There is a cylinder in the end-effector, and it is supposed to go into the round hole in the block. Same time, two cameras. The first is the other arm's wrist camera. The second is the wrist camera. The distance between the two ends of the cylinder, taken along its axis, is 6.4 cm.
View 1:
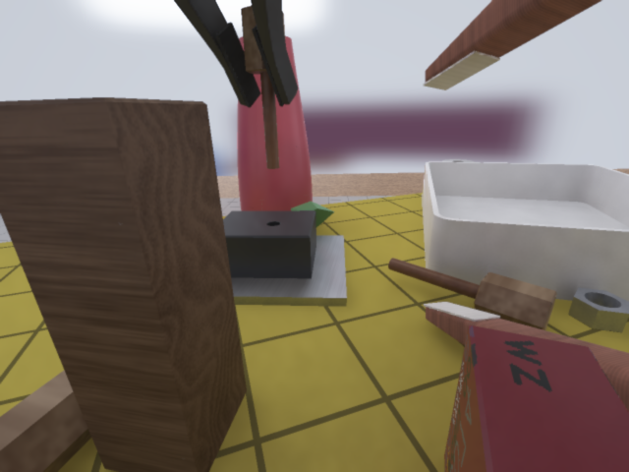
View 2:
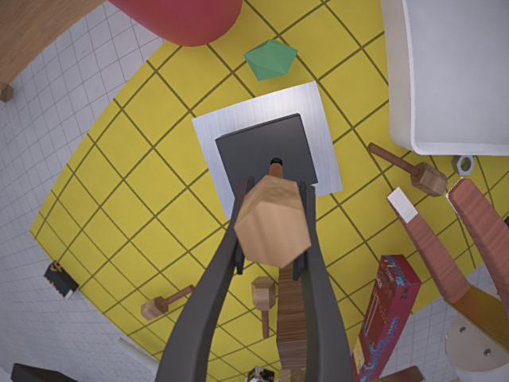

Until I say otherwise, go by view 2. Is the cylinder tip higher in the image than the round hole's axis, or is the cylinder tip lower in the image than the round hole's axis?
Higher

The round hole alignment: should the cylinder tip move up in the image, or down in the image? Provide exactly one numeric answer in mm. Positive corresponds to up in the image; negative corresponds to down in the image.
-3.7
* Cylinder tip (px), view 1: [273, 167]
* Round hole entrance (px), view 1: [273, 223]
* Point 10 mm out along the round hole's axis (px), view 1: [272, 204]
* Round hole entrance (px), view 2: [276, 163]
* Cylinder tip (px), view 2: [276, 169]
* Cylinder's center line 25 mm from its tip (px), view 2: [275, 186]
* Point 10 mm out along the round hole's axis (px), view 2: [276, 168]
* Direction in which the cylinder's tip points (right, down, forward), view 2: [0.09, -0.32, 0.94]
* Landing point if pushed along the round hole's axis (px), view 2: [276, 157]
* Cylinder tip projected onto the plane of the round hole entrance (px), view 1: [277, 221]

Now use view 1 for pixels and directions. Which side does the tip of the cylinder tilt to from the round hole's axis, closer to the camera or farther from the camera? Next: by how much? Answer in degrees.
0 deg
